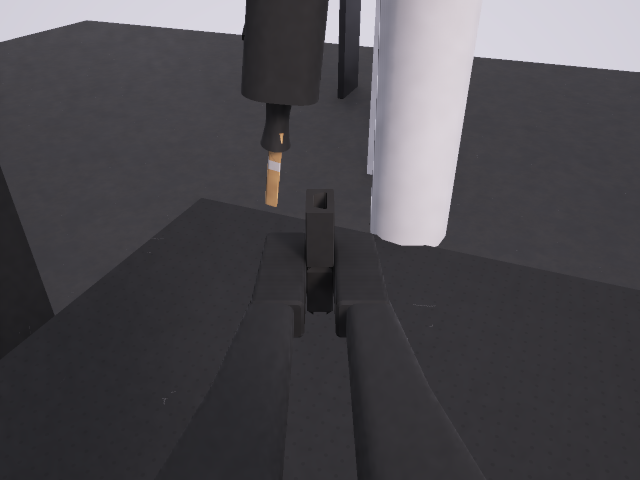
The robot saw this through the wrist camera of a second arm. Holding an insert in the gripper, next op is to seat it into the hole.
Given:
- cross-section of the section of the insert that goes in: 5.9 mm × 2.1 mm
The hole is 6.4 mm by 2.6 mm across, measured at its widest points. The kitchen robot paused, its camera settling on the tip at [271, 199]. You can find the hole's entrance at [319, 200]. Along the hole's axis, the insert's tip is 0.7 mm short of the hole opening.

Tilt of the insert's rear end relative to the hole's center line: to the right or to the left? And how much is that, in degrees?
7 degrees right
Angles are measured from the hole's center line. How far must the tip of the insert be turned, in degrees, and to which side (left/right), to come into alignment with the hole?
7 degrees, right
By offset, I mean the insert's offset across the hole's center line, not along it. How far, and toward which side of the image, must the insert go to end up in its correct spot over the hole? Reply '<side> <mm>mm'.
right 8.9mm
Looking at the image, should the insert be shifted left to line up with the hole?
No
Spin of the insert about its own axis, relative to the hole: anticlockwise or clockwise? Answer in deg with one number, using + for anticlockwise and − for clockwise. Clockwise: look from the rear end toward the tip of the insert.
4
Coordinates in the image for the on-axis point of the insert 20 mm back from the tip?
[279, 89]
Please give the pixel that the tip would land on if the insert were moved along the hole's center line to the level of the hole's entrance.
[271, 202]
